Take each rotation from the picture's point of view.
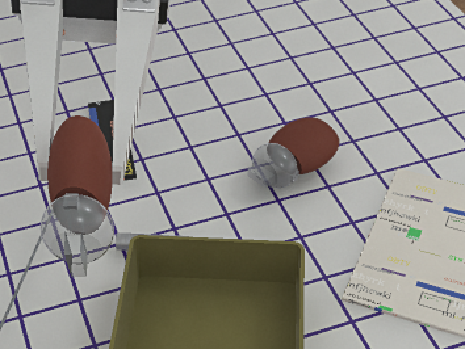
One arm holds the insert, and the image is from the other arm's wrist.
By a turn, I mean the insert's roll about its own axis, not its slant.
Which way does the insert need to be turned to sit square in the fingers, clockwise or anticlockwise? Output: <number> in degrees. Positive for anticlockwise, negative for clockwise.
-8
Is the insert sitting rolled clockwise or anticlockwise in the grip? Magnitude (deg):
Anticlockwise, 8°
